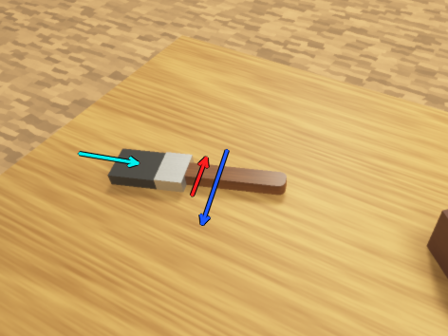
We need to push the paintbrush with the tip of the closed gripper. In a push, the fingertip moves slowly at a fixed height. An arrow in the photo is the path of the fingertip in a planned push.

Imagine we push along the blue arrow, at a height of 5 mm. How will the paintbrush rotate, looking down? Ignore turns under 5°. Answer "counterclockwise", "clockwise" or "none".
clockwise
